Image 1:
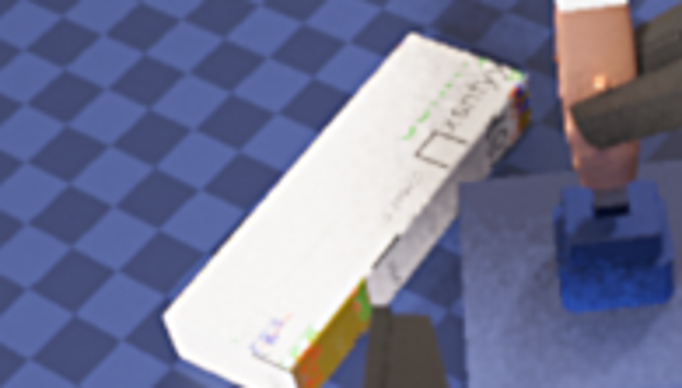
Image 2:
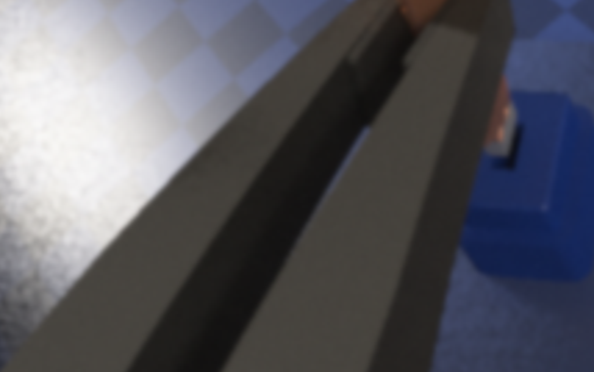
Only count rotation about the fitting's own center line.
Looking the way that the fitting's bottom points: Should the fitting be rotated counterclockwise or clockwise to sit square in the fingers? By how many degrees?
0.0°
